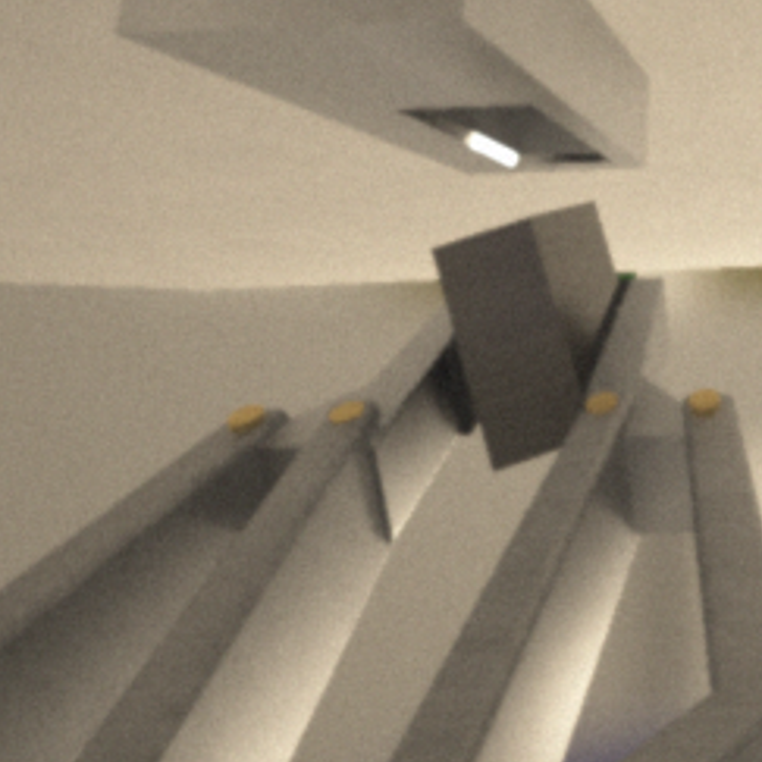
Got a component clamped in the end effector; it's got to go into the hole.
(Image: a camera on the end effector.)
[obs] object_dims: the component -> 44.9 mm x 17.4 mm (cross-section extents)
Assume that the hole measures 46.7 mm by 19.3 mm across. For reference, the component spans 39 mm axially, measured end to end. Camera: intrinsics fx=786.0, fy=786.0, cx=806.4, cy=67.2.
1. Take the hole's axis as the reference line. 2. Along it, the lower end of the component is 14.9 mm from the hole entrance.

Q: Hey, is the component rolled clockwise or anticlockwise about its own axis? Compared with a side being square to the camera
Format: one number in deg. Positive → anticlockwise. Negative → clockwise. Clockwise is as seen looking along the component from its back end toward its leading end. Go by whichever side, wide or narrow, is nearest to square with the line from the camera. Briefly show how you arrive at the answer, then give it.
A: Across its leading end, its midline runs from [482, 234] to [566, 206]
Square to the camera, that would run from [478, 235] to [568, 206]
So it's rolled about 19° anticlockwise
Final answer: 19

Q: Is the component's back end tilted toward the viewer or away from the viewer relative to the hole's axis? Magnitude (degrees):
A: 6° away

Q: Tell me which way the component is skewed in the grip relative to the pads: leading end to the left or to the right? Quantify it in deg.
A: 16° left

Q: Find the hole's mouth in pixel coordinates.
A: [520, 139]

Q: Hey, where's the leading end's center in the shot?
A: [524, 220]

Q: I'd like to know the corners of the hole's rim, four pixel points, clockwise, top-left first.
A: [411, 111], [524, 107], [602, 160], [517, 163]

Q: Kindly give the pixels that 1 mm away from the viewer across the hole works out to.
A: 1.1

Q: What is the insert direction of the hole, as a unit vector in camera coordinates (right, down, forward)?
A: [-0.03, -0.95, 0.31]

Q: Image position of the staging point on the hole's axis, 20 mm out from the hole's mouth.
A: [512, 243]

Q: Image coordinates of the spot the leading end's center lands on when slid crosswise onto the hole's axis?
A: [514, 216]

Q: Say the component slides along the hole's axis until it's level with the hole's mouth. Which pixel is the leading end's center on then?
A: [529, 147]
